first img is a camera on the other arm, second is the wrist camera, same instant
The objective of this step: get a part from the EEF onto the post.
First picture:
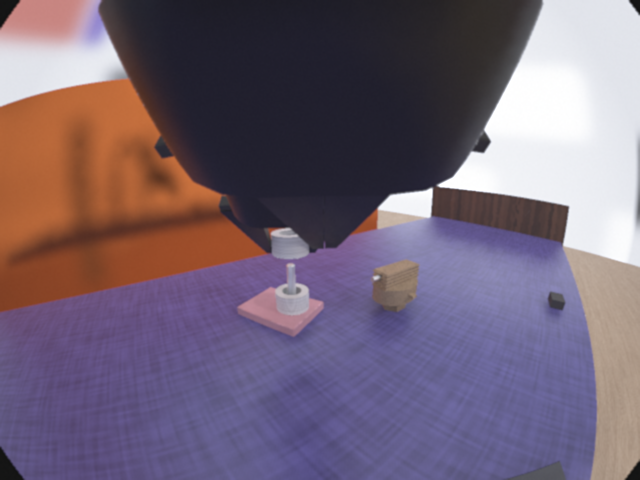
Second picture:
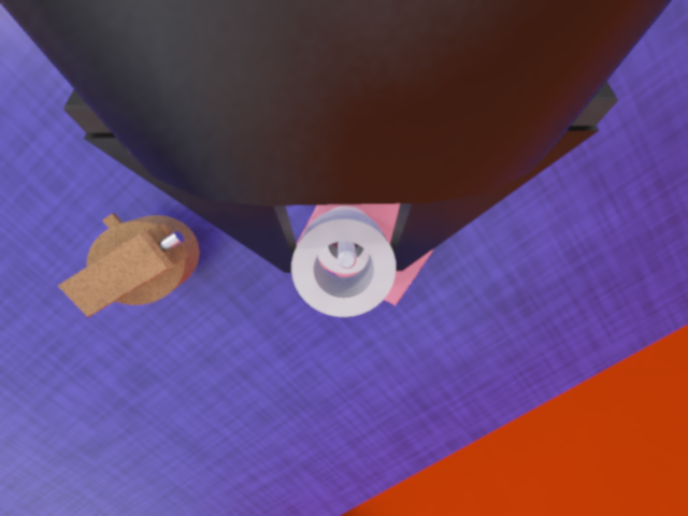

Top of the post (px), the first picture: (290, 264)
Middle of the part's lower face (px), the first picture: (290, 252)
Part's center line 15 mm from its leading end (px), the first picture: (290, 237)
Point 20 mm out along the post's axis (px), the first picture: (289, 245)
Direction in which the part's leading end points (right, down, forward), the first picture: [0.00, 0.97, 0.26]
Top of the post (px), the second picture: (347, 260)
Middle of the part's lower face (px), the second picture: (343, 253)
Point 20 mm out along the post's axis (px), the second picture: (347, 276)
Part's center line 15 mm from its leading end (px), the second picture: (343, 265)
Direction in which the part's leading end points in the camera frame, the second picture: [-0.01, -0.31, 0.95]
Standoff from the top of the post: 15.2 mm
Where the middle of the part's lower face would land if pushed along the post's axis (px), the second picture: (343, 243)
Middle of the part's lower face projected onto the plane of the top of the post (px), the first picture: (291, 267)
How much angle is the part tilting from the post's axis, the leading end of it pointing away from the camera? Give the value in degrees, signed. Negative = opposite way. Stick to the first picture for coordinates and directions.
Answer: 0
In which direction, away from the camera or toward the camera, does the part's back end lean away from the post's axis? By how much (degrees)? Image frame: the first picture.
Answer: 0 degrees
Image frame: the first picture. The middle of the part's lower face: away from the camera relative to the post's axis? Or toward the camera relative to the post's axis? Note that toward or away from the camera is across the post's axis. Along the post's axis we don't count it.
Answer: Toward
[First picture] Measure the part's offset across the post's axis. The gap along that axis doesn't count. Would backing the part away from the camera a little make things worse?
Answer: No
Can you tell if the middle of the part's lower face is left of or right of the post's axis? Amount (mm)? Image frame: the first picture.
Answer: Right, 0.7 mm
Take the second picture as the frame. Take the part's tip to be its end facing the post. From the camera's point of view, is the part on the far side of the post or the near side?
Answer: The near side
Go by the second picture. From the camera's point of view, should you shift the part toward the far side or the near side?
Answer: The far side
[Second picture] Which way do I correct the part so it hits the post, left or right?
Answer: right
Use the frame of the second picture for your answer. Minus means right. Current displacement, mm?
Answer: 1.4 mm
